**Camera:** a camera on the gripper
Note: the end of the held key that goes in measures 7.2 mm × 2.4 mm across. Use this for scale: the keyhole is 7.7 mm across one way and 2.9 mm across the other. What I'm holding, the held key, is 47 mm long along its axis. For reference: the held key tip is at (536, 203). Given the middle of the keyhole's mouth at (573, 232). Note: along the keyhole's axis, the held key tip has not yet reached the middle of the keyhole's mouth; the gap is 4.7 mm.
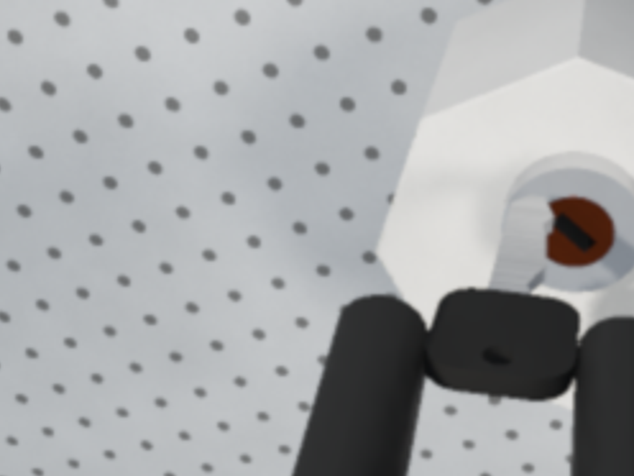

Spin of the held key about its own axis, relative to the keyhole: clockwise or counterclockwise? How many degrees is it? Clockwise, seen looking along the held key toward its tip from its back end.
39° counterclockwise

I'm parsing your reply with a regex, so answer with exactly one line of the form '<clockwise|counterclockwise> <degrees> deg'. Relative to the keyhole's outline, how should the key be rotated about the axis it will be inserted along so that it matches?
clockwise 39 deg

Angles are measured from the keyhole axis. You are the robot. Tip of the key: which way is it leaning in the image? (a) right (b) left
a

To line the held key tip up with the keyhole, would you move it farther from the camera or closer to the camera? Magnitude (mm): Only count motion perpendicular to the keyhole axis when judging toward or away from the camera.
7 mm farther

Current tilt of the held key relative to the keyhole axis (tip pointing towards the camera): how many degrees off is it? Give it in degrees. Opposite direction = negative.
-3

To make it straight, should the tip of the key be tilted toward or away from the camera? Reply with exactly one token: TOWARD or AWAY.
TOWARD

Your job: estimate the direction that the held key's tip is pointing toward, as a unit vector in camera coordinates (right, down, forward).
[0.12, -0.54, 0.83]

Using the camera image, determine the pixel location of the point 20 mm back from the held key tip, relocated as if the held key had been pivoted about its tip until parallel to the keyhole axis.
(525, 277)

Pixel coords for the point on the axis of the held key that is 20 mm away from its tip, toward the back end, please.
(520, 269)

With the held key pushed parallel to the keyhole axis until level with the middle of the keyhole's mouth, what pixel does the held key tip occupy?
(539, 188)

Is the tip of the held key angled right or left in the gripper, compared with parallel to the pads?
right

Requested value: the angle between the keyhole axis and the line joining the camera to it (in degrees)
32
